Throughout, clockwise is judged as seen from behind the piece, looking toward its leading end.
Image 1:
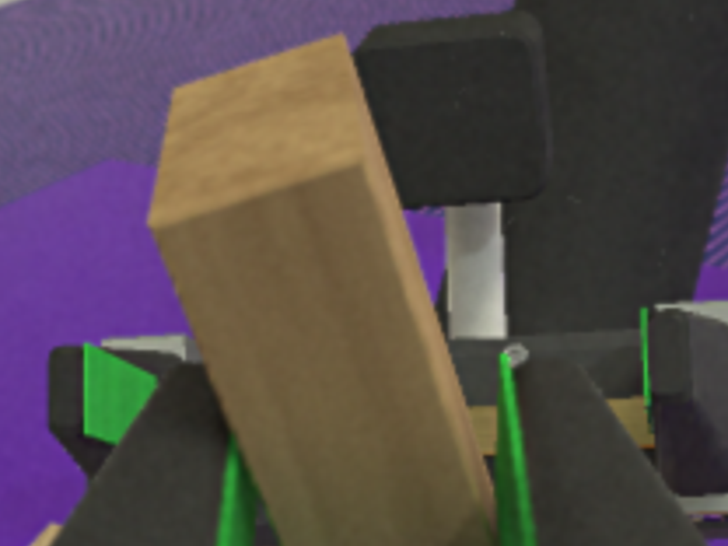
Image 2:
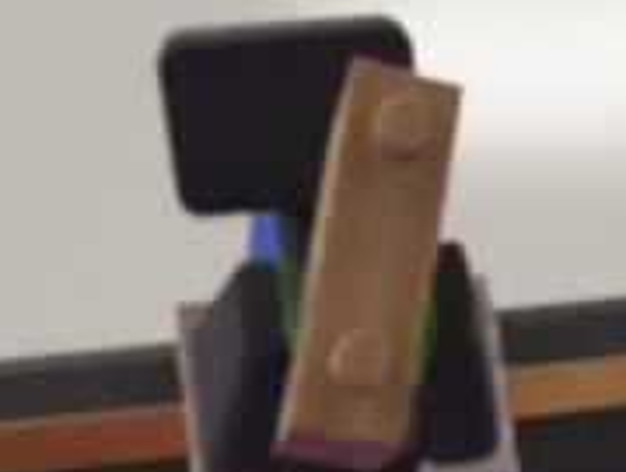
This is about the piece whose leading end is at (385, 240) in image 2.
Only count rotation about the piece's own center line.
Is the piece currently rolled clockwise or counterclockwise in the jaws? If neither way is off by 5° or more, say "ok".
counterclockwise

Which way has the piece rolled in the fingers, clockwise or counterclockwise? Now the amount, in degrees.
counterclockwise, 17°
